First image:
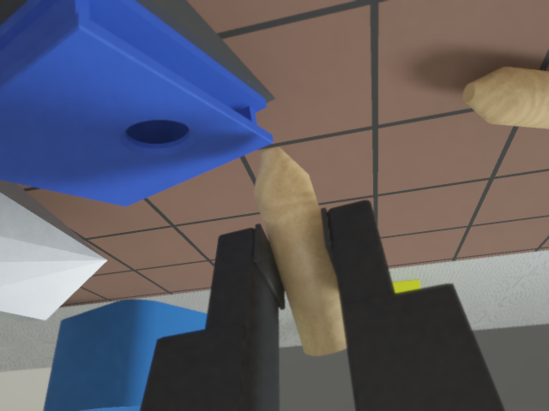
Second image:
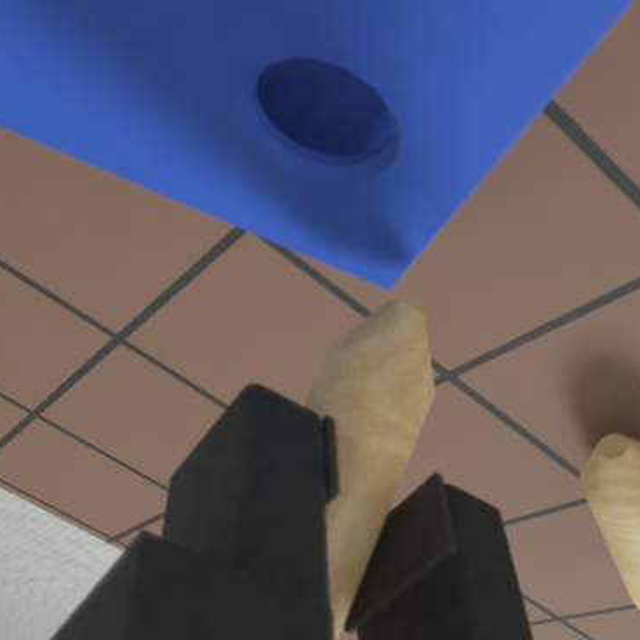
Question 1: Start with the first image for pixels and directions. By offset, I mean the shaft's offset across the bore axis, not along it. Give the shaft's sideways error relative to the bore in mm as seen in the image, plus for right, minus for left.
+30.7 mm
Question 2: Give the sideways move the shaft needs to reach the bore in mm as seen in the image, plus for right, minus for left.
-30.7 mm
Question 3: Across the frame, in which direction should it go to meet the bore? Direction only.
left
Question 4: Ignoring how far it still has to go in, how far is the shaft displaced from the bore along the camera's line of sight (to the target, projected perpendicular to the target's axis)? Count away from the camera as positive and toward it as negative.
+5.2 mm
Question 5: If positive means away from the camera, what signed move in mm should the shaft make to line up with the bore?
-5.2 mm
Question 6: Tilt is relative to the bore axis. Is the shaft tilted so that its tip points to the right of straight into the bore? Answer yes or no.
no
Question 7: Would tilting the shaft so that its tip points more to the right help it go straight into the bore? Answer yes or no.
yes
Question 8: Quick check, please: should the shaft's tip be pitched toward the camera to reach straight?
No
